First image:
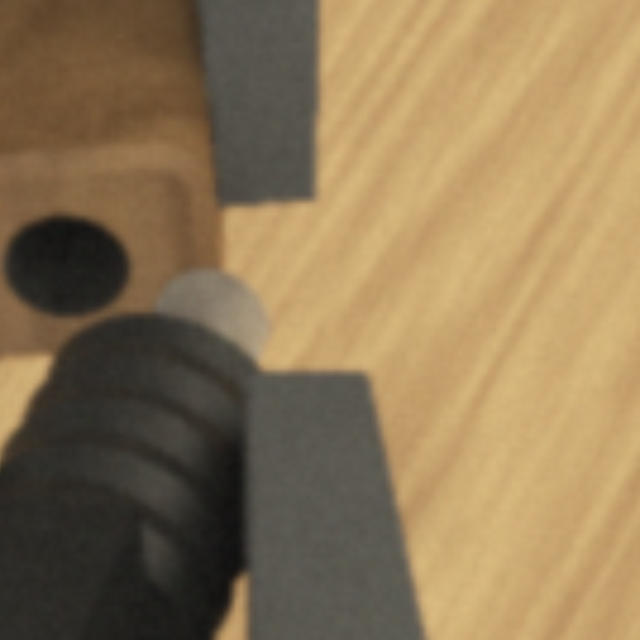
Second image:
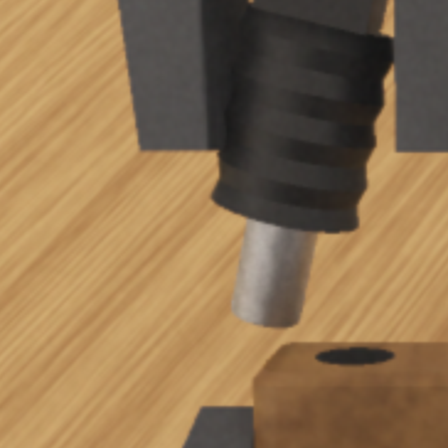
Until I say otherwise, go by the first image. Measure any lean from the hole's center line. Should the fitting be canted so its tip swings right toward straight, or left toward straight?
Left
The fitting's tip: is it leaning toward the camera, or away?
away
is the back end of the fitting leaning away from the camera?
no
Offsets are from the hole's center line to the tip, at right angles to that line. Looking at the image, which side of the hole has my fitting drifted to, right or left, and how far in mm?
Right, 10 mm
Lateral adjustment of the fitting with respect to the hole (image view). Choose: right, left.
Left
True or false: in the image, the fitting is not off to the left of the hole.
True
